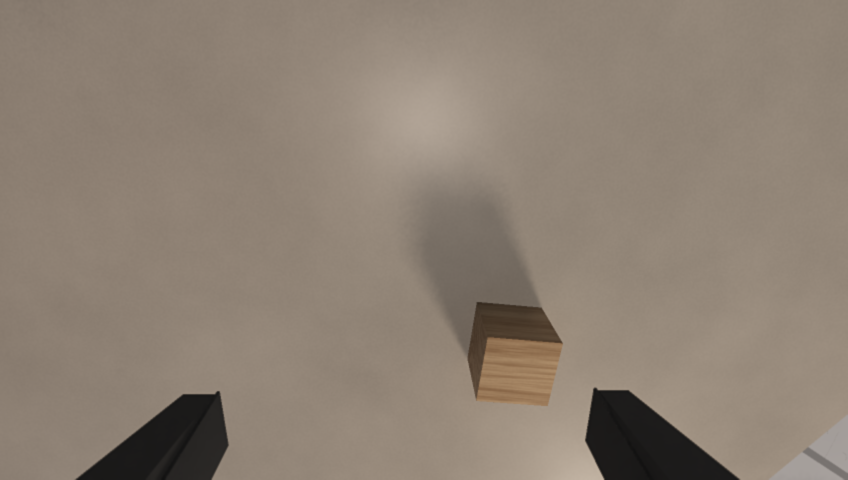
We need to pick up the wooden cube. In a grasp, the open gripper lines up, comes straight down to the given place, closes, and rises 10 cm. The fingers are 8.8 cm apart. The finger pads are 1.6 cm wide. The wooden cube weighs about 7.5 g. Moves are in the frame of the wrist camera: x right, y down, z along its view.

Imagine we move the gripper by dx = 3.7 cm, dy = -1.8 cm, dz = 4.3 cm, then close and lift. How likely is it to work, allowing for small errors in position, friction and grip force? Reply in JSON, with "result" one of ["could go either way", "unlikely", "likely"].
{"result": "likely"}

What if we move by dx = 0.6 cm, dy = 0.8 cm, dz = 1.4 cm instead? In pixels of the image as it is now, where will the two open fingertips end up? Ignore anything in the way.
(270, 425) and (592, 422)

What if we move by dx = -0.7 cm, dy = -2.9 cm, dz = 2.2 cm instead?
(234, 287) and (536, 286)
